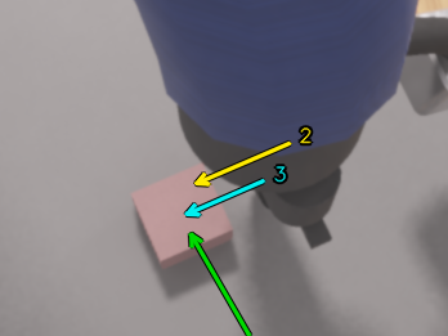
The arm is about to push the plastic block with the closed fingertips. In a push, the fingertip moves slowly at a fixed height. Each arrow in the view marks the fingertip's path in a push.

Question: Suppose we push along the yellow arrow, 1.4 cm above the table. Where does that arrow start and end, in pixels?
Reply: From [289, 143] to [196, 183]

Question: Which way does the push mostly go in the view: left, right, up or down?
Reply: left

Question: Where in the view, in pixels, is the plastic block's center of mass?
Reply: [182, 216]

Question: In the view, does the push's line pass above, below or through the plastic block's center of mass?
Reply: Above it

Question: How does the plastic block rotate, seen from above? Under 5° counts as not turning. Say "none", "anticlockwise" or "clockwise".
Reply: anticlockwise
